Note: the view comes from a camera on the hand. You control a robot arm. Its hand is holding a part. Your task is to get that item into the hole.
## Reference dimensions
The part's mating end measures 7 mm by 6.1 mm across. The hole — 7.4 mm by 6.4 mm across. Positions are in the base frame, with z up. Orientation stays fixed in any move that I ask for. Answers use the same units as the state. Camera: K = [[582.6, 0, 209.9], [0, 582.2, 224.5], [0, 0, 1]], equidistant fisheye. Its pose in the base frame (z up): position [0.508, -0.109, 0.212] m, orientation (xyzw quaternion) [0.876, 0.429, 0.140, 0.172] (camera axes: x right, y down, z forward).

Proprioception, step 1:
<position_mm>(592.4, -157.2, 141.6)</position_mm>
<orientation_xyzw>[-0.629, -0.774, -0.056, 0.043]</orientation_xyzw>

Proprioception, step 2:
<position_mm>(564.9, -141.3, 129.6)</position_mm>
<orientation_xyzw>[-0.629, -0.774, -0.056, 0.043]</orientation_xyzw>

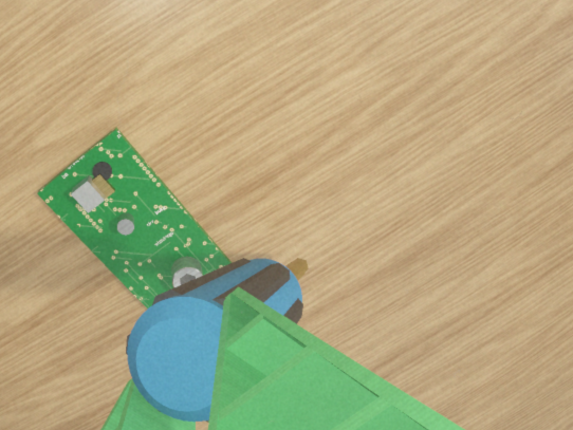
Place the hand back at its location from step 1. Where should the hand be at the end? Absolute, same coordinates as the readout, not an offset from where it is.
(592.4, -157.2, 141.6)
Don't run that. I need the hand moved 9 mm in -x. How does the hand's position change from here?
(-9.0, 0.0, 0.0)
